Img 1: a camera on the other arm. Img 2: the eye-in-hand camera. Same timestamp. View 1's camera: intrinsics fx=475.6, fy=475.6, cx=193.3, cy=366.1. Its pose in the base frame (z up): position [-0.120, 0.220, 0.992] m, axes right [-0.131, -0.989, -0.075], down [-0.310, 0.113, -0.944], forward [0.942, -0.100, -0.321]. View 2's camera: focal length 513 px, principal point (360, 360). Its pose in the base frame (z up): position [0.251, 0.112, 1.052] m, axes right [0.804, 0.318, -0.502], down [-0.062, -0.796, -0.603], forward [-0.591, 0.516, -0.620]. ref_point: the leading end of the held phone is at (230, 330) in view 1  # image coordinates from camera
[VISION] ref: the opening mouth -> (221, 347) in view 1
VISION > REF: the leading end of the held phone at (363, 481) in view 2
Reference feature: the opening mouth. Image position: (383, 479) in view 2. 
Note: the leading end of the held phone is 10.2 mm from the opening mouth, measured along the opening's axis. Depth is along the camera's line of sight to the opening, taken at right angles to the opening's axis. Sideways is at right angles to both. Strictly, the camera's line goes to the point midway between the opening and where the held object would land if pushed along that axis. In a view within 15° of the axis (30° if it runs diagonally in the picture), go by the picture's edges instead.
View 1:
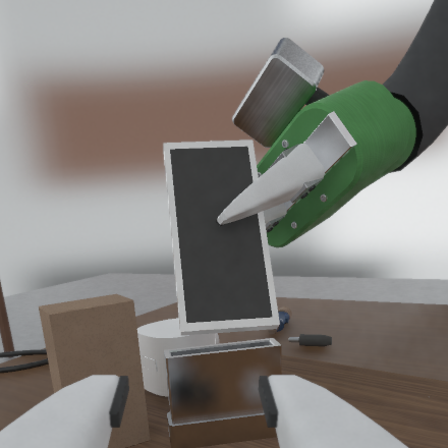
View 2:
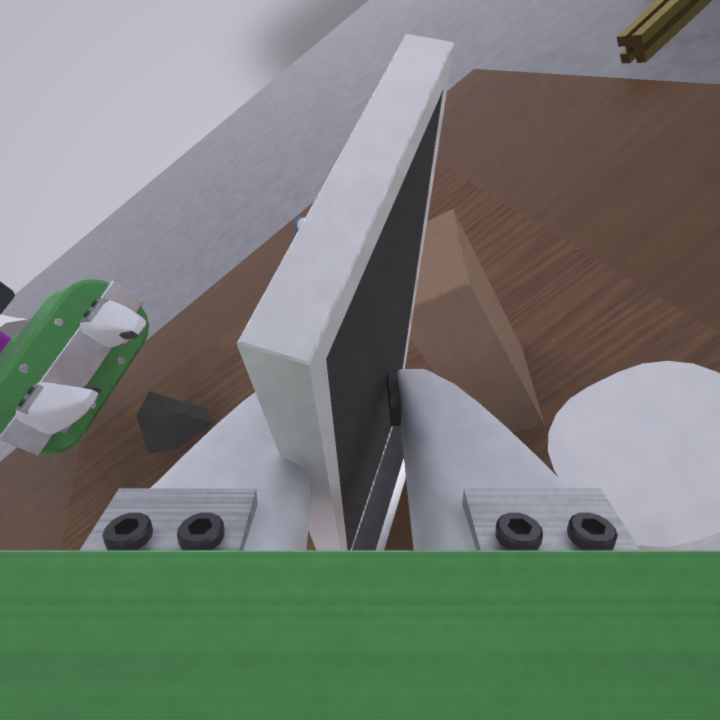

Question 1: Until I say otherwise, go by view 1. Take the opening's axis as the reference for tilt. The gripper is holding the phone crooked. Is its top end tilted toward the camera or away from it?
away

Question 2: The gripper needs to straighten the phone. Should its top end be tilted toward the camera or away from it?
toward

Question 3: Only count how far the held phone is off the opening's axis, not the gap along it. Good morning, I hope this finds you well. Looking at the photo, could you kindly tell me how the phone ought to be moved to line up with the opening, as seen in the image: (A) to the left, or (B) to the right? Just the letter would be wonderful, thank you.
A

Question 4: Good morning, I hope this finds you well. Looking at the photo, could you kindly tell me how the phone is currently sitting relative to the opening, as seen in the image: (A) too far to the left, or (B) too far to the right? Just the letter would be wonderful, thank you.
B

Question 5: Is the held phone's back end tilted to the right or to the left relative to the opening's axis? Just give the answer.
Left

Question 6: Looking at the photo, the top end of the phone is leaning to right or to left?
left

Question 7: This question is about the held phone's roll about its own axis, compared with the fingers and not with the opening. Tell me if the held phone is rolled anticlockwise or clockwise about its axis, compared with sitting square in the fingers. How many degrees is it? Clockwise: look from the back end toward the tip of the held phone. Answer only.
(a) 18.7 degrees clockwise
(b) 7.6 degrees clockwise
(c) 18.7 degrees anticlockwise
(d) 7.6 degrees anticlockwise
a
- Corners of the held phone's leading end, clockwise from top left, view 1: (181, 331), (279, 324), (276, 329), (180, 335)
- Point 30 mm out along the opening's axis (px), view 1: (218, 297)
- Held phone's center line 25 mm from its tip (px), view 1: (225, 290)
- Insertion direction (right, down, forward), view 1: [0.08, 0.94, 0.32]
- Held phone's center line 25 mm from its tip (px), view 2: (363, 455)
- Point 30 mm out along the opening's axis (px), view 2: (338, 436)
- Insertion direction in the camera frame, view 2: [0.50, 0.60, 0.62]
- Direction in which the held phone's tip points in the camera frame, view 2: [0.00, 0.51, 0.86]
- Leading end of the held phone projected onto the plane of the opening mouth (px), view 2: (377, 494)
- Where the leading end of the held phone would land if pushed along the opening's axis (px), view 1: (230, 346)
